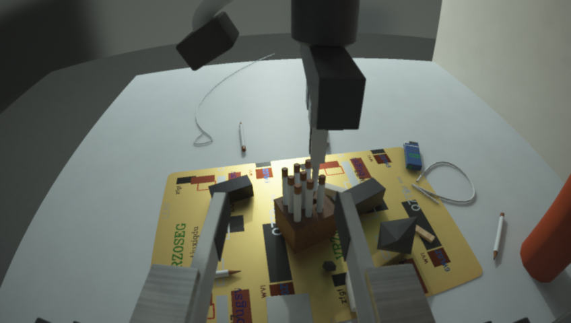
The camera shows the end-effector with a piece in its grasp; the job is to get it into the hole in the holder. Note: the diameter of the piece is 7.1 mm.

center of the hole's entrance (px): (313, 201)
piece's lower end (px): (313, 196)
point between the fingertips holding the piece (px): (316, 157)
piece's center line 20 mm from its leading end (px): (314, 185)
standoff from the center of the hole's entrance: 6.8 mm
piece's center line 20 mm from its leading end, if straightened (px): (314, 183)
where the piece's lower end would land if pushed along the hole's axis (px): (312, 201)
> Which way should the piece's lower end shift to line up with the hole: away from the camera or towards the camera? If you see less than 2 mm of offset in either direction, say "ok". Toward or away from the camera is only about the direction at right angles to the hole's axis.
ok
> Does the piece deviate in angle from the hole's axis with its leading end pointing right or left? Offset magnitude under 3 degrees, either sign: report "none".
none
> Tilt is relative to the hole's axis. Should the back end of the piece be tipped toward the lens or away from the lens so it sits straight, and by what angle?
Away from the lens, 5°
